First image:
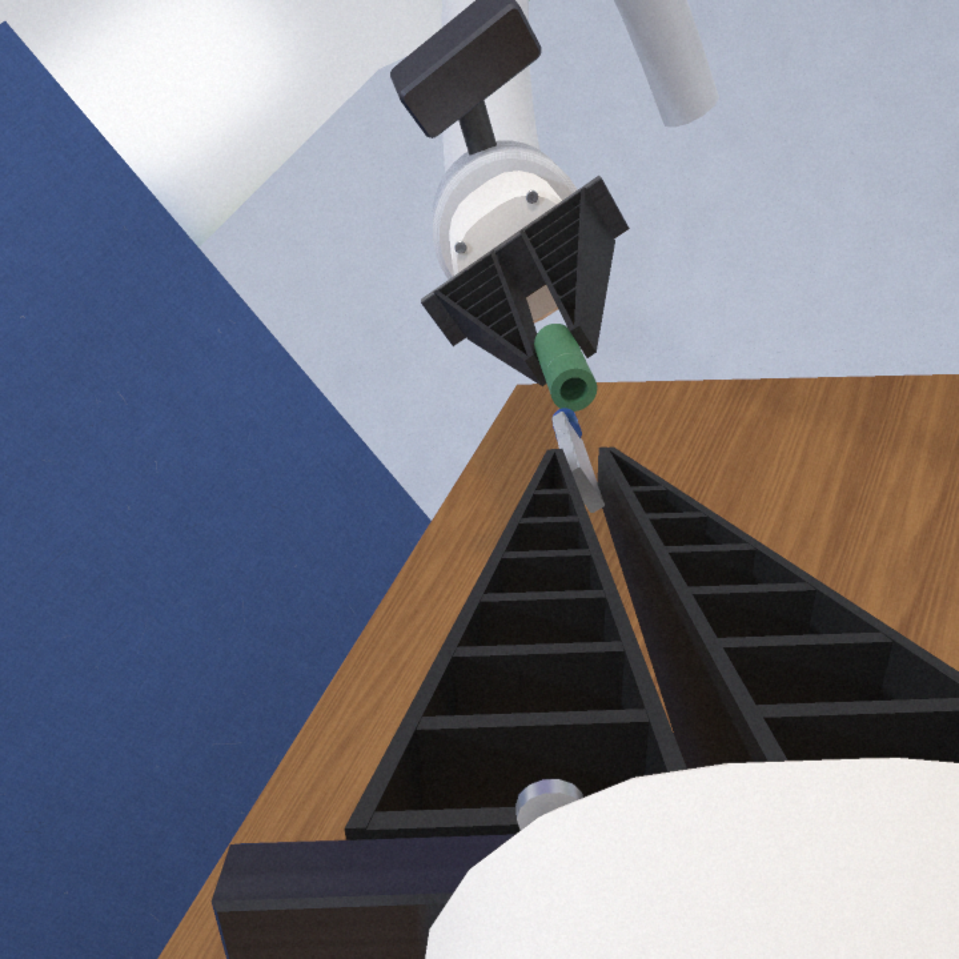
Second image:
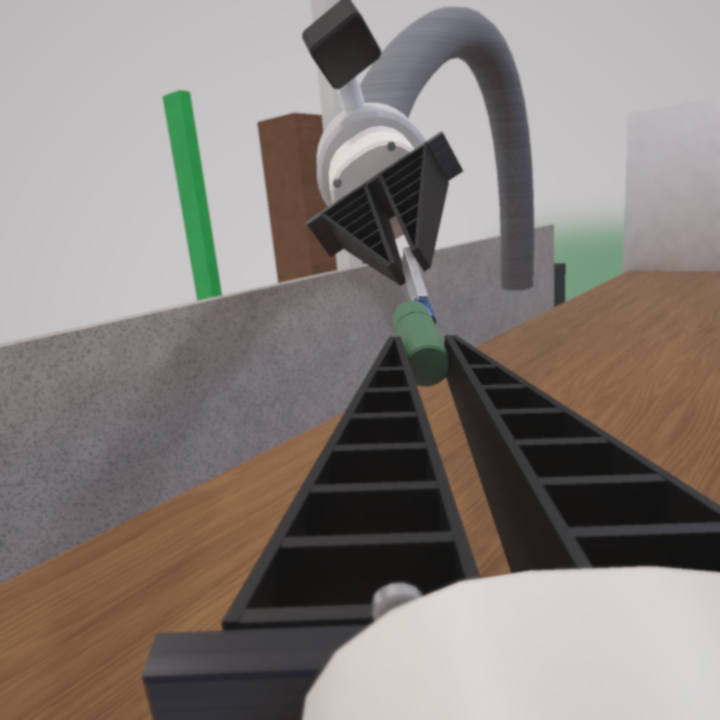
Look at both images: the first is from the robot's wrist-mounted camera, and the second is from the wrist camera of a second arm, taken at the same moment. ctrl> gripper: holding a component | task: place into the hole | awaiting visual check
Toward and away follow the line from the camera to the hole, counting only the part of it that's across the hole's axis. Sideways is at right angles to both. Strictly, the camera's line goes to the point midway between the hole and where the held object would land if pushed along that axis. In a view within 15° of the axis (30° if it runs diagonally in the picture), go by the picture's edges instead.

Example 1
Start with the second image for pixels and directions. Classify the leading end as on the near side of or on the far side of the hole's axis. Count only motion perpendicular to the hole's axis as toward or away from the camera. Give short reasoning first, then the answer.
The second image: leading end at (426, 322), hole at (411, 319)
The first image: leading end at (564, 419), hole at (574, 390)
Let g be the gap along the axis, d the offset away from the second image's camera, and s the offset to the right in the second image
s ≈ 4.2 mm
In the second image it looks -2.8 mm out along the axis: 0.37 g - 0.93 d + 0.03 s = -2.8
In the first image it looks 6.0 mm out along the axis: 0.44 g + 0.88 d - 0.17 s = 6.0
Solving: g = 5.0 mm, d = 5.1 mm
So: far side

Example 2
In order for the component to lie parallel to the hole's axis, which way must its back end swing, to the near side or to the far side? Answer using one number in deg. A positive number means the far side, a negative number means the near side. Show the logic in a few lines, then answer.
Leading end at (426, 322)
30 mm back along its center line: (413, 280)
If it were straight, that would be at (415, 294)
The difference has a component of 13.9 px to the near side
At about 2.53 px/mm, that's 13.9 / 2.53 = 5.5 mm
Its back end leans asin(5.5 / 30) = 11° that way, so its leading end points to the far side
So: 11
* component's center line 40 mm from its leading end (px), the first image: (580, 474)
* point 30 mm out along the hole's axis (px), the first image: (596, 444)
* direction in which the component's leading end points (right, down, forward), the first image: [0.02, -0.36, 0.93]
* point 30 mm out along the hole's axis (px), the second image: (401, 290)
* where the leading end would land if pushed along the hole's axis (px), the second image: (429, 328)
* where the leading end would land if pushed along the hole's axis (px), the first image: (561, 411)

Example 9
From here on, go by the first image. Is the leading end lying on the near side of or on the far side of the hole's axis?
far side

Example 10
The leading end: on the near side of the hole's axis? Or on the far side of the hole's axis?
far side
